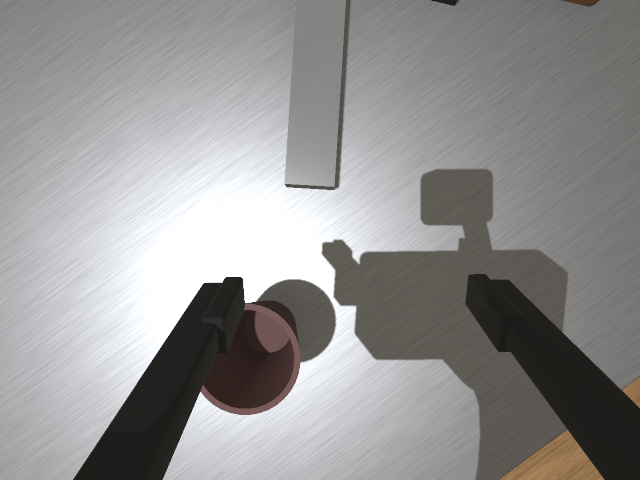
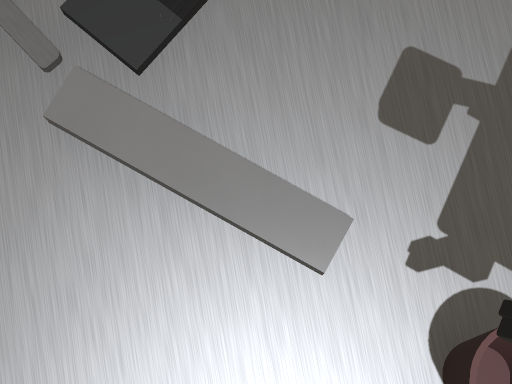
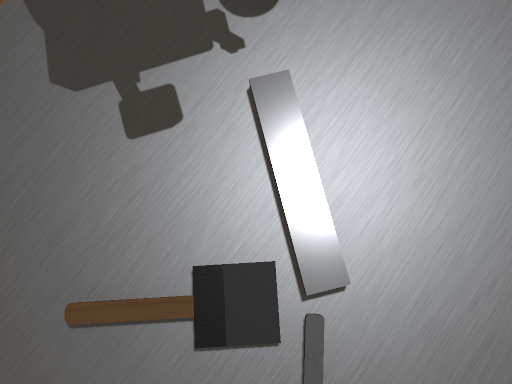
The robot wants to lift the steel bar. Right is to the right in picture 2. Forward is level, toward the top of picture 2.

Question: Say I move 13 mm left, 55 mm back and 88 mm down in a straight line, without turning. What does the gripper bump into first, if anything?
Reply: Nothing
